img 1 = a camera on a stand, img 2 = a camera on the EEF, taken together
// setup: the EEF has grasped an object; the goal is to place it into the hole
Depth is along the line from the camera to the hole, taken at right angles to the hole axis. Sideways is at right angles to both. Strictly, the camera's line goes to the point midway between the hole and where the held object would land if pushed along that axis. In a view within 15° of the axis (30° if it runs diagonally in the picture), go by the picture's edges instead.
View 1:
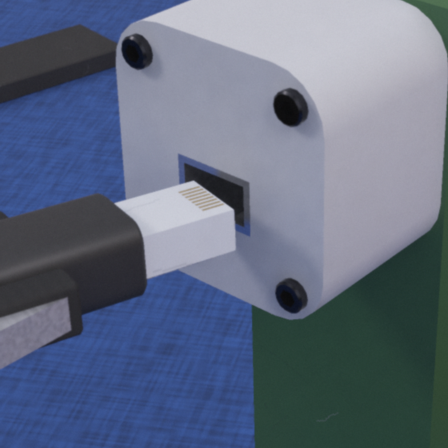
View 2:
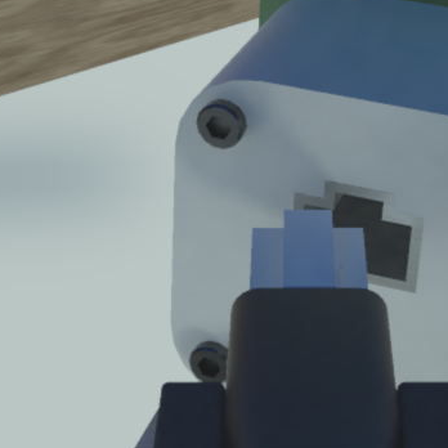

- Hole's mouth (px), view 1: (214,194)
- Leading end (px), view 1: (215,214)
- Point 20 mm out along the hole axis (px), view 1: (116,249)
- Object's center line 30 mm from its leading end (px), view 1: (21,273)
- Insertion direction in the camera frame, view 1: [0.59, -0.38, 0.71]
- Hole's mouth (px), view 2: (355,242)
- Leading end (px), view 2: (307,253)
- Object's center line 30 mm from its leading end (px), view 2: (311,436)
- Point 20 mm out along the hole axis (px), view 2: (300,341)
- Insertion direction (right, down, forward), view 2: [0.30, -0.40, 0.86]
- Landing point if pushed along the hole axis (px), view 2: (318,234)
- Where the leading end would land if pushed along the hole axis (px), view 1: (234,203)
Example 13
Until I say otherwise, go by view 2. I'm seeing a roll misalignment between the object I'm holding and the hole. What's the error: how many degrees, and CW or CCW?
3° CCW
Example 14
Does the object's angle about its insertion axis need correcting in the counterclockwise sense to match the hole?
No.
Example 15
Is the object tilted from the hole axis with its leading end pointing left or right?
Left
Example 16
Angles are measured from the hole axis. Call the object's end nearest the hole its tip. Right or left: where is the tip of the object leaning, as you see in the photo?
left
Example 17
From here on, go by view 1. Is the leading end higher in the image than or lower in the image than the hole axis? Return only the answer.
Lower
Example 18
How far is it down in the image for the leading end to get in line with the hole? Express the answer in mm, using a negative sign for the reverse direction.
-2.7
